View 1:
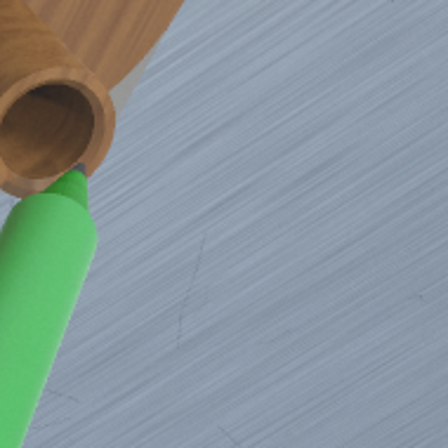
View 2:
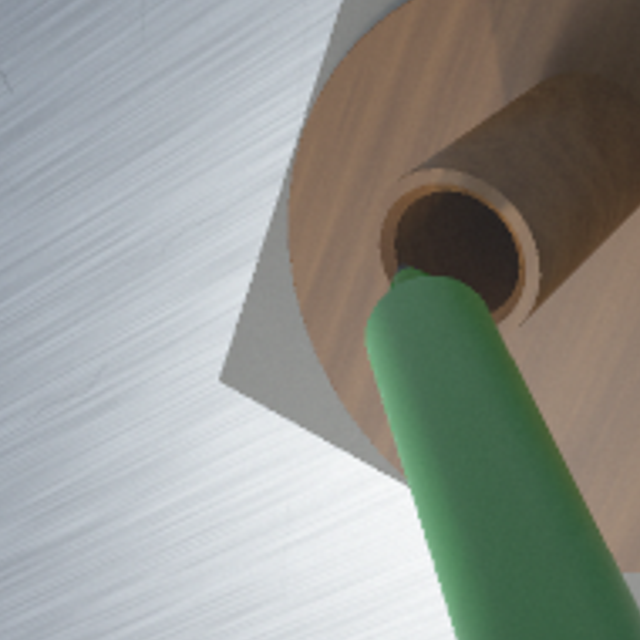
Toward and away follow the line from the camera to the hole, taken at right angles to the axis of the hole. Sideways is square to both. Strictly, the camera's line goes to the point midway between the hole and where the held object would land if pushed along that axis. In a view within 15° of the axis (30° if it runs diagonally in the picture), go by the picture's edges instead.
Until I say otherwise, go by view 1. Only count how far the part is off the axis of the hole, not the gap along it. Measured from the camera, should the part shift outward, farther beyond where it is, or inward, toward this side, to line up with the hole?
Inward

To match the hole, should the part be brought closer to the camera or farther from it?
Closer

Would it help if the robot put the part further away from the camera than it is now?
No

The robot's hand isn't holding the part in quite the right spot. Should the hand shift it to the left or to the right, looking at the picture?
It should shift it to the left.

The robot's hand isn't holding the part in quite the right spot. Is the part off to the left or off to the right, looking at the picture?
It's off to the right.

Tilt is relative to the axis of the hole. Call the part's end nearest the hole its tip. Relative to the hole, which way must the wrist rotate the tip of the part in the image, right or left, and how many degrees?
Left, 26 degrees
